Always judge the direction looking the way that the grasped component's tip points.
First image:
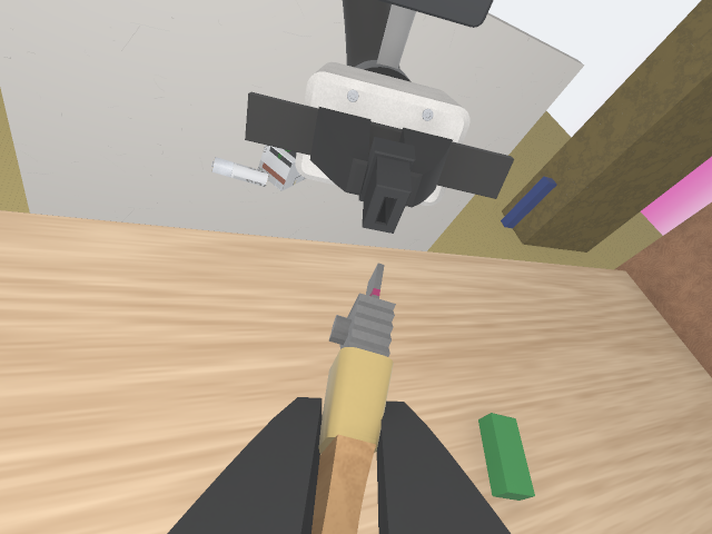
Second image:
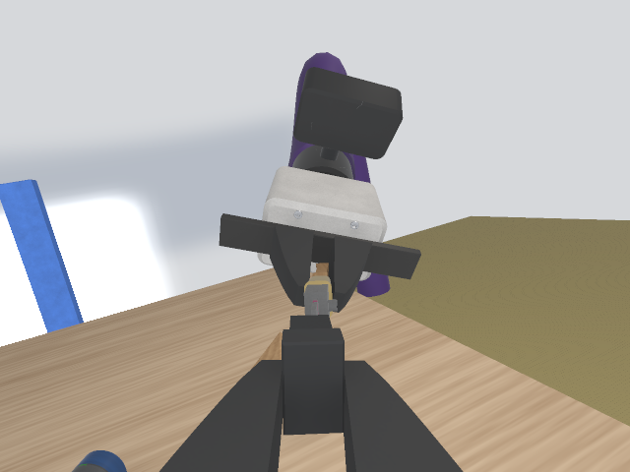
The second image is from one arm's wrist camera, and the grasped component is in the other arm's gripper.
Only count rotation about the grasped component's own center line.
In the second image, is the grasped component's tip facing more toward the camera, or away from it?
toward

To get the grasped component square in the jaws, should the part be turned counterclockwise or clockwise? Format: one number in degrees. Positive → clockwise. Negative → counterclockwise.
-14
